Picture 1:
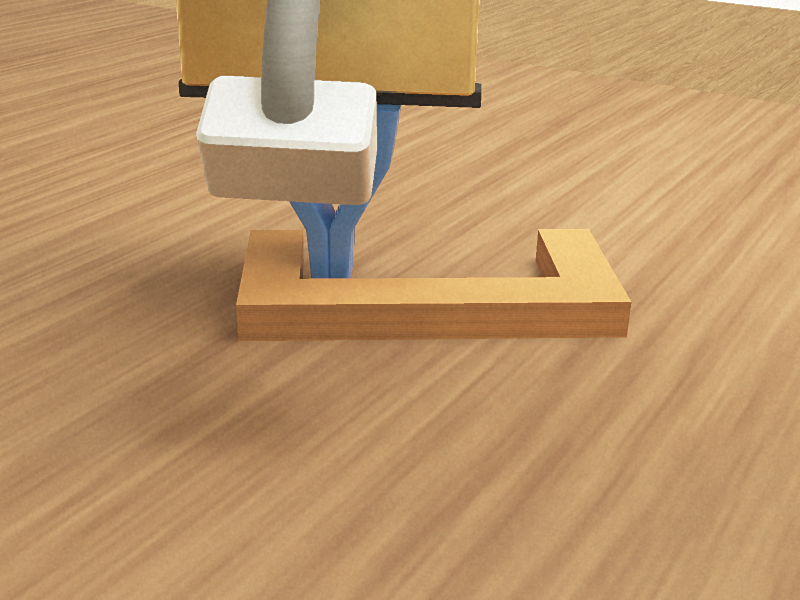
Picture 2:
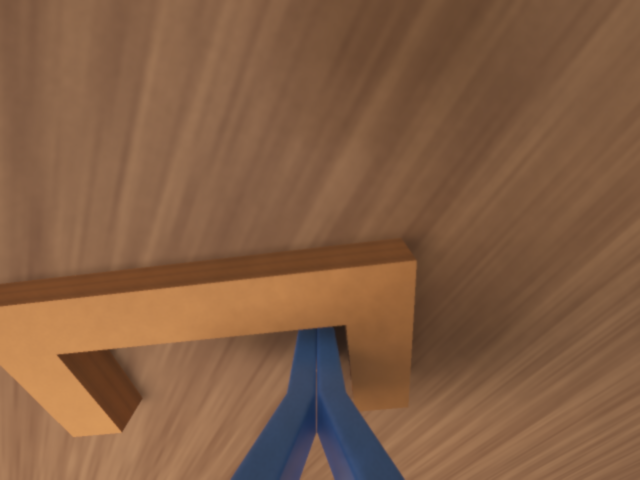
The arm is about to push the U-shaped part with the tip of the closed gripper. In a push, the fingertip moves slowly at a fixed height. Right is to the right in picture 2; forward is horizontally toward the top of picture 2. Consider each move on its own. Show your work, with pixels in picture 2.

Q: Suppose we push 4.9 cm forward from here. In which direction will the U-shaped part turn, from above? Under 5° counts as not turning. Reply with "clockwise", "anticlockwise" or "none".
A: Center of mass: (209, 330)
Path: (316, 348) to (315, 232)
Looking along the push, its line passes 3.7 cm right of the center of mass.
Pushing on the right turns it counterclockwise.
Answer: anticlockwise

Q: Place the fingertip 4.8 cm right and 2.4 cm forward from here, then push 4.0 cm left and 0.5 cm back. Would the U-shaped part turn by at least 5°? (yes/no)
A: Center of mass: (209, 330)
Path: (456, 297) to (337, 310)
Looking along the push, its line passes 0.1 cm right of the center of mass.
That leaves almost no lever to turn it.
Answer: no
